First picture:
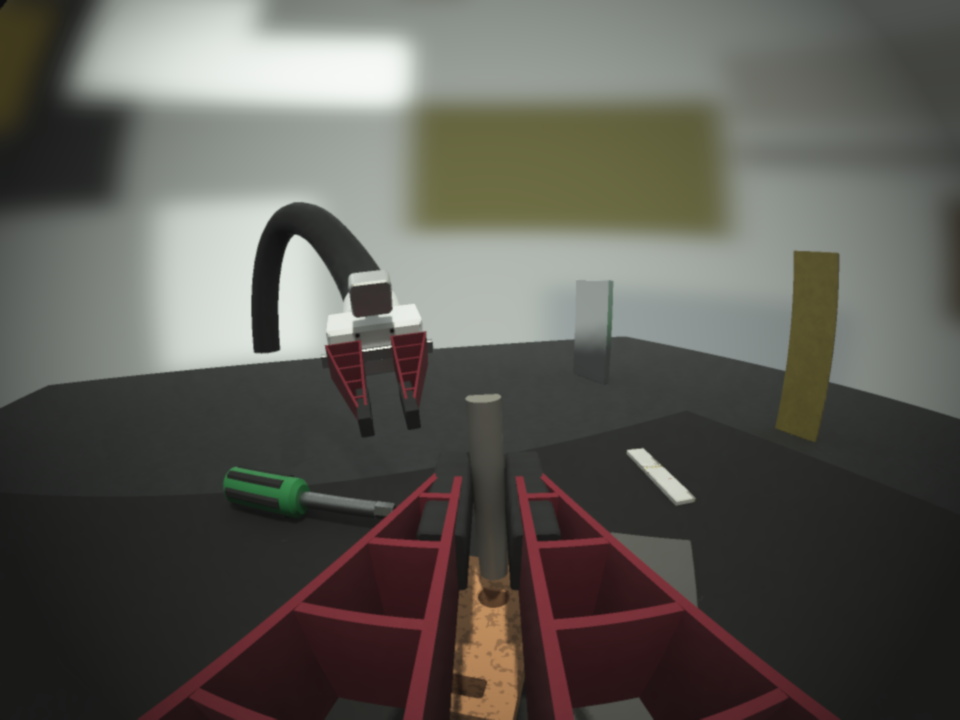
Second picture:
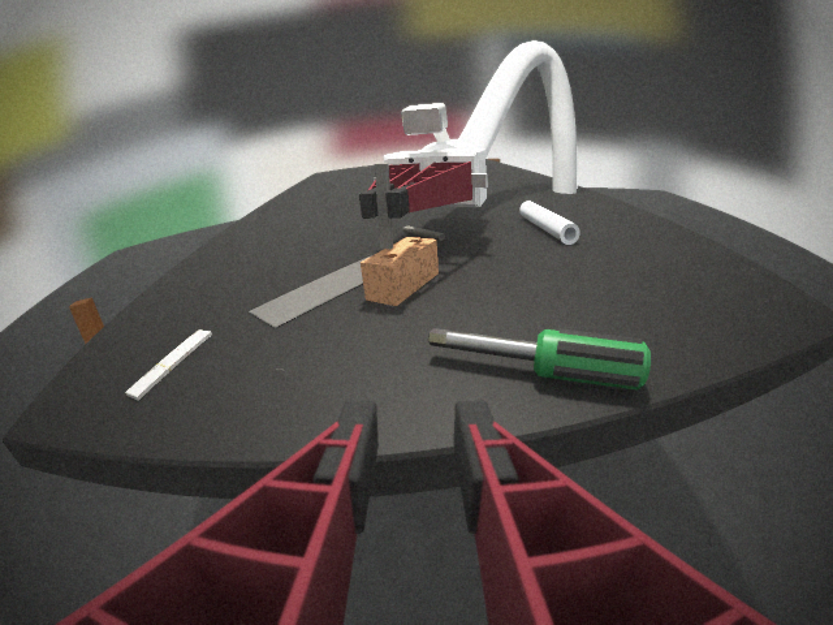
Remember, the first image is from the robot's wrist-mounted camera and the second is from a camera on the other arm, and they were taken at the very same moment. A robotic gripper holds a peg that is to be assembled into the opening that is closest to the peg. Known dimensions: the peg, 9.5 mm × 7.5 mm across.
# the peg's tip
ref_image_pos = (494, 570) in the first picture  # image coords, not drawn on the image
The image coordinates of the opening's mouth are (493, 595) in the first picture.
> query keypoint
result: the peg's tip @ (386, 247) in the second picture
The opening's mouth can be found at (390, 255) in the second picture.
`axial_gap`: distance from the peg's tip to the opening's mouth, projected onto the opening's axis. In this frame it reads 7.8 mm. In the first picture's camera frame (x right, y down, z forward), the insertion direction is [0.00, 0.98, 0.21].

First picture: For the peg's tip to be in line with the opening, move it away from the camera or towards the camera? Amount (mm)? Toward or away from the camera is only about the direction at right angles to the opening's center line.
Towards, 4.7 mm

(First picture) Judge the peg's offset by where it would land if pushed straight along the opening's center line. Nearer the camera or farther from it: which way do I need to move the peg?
Nearer the camera.

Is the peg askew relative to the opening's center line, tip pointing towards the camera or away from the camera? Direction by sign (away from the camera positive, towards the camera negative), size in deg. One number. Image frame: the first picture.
-0.9

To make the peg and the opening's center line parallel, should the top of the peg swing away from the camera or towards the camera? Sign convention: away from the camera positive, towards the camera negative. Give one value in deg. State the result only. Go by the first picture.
-0.9

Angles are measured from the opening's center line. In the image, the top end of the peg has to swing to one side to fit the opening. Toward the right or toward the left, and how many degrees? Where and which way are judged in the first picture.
Toward the right, 3.1°

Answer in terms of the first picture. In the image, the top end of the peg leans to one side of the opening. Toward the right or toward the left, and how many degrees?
Toward the left, 3.1°

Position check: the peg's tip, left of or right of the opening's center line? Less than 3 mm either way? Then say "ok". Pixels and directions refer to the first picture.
ok

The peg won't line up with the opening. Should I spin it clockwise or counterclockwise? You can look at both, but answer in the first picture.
Spin it 12.1° clockwise.

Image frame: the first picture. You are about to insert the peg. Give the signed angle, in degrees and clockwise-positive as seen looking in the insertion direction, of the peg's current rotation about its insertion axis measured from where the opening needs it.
-12.1°
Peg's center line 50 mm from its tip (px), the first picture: (485, 434)
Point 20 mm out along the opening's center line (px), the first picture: (494, 552)
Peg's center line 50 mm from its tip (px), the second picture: (382, 179)
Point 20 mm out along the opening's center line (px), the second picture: (387, 229)
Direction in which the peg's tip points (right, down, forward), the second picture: [0.03, 0.86, 0.51]
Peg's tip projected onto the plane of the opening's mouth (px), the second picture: (388, 257)
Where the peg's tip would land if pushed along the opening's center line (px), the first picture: (493, 586)

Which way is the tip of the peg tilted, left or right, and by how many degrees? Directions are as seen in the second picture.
Left, 2.4 degrees
